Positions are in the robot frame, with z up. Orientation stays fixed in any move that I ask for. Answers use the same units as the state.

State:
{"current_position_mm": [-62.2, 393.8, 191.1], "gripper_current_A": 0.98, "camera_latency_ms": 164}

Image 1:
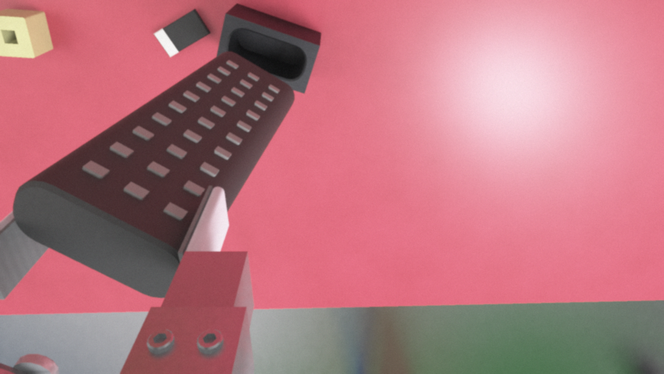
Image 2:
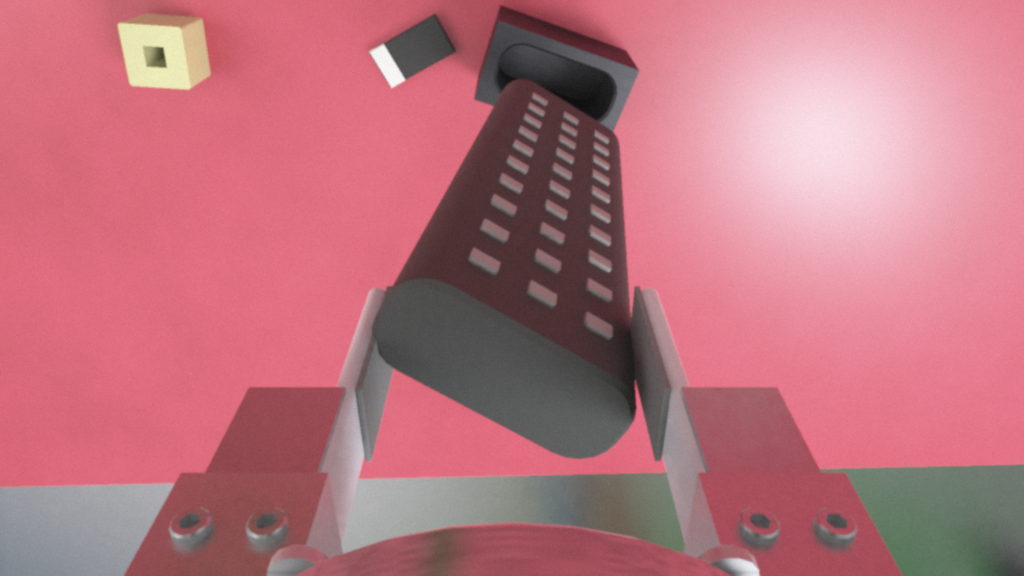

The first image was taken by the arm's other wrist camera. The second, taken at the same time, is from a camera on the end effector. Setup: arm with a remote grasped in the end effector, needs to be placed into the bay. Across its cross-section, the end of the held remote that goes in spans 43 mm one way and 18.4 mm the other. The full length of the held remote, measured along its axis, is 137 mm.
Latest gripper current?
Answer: 0.98 A
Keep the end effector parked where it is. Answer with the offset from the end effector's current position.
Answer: [0.0, 0.0, 0.0]
